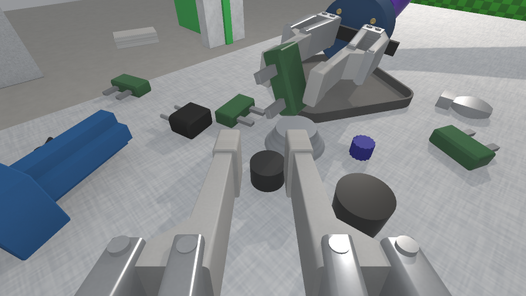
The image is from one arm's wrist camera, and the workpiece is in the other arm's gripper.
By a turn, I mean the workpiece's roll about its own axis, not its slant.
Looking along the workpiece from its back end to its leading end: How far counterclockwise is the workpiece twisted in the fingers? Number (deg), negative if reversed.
-27.6
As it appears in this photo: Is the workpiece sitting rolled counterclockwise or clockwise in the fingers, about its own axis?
Counterclockwise
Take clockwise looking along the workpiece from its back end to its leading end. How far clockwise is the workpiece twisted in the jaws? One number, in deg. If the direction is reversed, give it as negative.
27.6
